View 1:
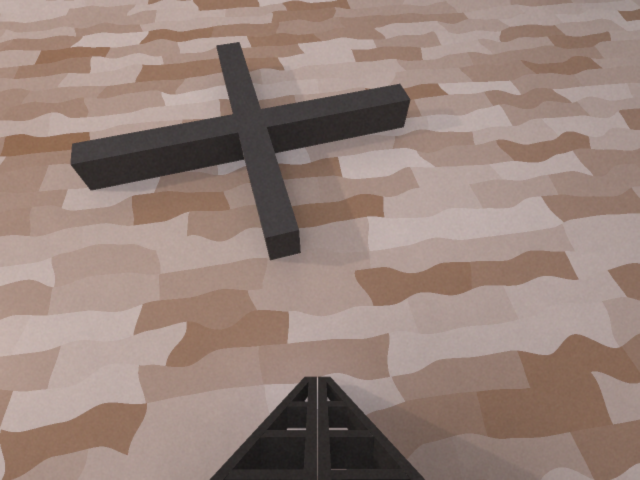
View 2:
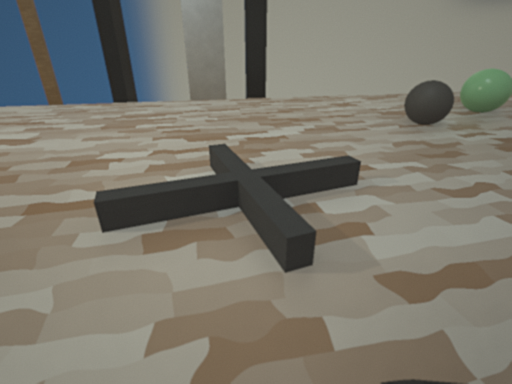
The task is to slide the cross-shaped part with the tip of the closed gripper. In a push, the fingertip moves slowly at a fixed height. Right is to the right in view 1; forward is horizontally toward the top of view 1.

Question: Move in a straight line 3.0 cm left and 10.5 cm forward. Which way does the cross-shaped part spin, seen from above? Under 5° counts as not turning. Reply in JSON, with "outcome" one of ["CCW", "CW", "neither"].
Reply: {"outcome": "neither"}

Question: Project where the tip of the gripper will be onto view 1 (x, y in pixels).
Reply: [259, 167]

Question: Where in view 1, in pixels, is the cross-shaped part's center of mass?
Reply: [252, 134]

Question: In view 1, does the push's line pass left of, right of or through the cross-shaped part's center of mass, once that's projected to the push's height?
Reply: Through it
